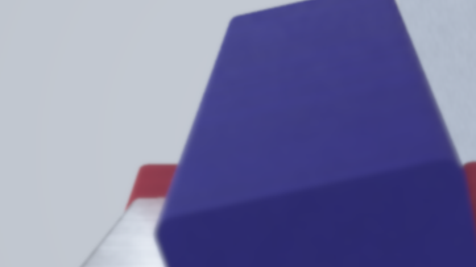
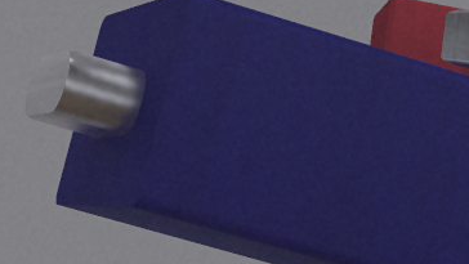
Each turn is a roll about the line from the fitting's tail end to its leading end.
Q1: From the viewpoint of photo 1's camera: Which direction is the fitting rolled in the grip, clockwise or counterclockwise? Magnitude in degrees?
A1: Counterclockwise, 12°
